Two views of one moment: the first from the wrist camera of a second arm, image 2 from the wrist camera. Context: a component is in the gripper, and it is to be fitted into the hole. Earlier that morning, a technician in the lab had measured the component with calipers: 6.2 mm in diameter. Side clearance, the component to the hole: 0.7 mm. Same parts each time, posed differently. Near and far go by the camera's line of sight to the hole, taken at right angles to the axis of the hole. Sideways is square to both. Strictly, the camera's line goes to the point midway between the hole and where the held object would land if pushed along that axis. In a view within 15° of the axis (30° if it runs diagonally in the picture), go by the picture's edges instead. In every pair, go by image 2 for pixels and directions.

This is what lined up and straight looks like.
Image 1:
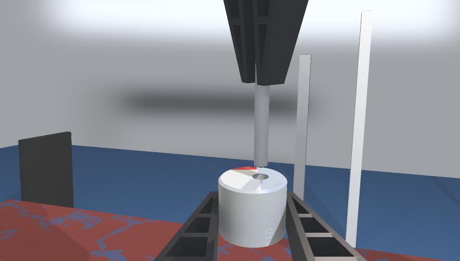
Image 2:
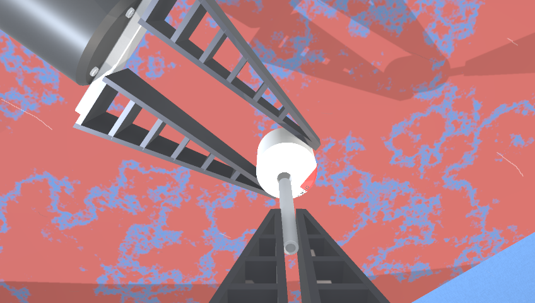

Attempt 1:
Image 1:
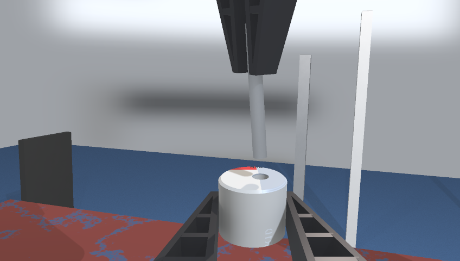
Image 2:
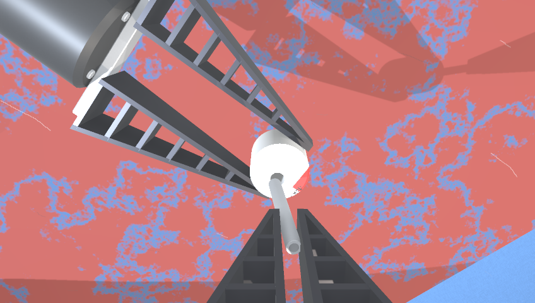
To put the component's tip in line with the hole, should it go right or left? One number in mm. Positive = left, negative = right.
-1
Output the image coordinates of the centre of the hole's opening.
[277, 179]
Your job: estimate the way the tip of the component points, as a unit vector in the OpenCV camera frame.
[-0.12, -0.35, 0.93]
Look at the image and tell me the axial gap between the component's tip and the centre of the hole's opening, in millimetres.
10

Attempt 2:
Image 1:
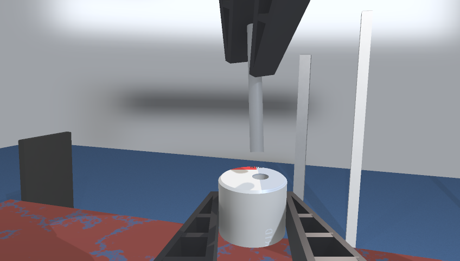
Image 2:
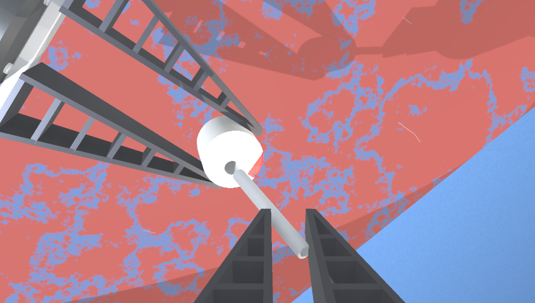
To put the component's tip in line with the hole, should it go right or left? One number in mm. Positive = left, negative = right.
2
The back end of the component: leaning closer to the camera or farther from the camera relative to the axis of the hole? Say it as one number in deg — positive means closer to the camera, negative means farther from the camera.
-14
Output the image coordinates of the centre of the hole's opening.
[231, 167]
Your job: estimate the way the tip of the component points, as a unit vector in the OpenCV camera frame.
[-0.50, -0.48, 0.72]
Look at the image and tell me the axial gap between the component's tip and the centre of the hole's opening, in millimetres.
12

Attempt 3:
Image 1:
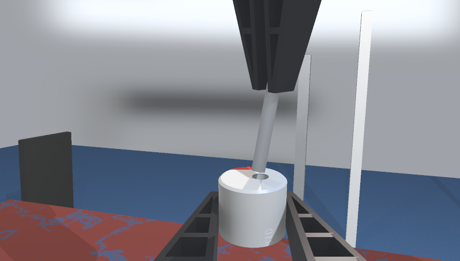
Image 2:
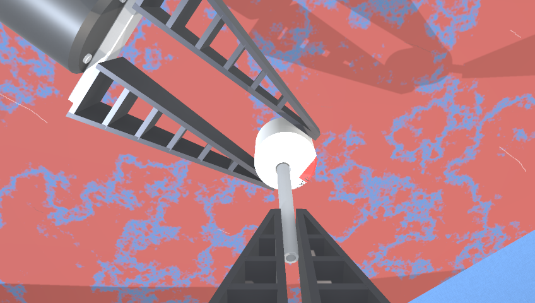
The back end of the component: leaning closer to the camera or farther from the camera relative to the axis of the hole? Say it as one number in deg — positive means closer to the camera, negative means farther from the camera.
-13
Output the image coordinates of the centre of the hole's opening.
[283, 169]
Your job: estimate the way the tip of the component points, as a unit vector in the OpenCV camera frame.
[-0.03, -0.56, 0.83]
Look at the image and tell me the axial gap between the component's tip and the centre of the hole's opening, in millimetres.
3

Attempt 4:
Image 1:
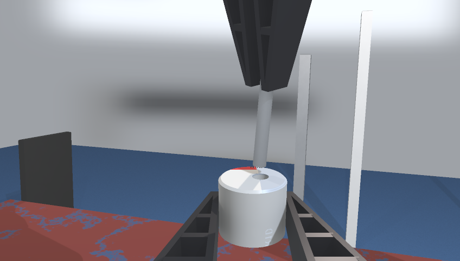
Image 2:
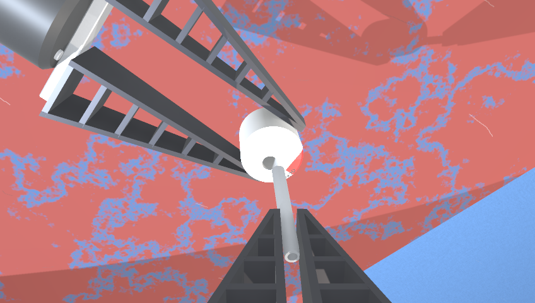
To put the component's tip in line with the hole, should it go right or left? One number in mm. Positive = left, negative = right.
3
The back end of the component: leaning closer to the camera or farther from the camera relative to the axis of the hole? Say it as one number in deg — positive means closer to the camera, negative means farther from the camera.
-5
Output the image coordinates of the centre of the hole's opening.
[269, 163]
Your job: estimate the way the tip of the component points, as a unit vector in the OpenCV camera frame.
[-0.08, -0.53, 0.84]
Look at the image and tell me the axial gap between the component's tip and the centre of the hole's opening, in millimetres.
4
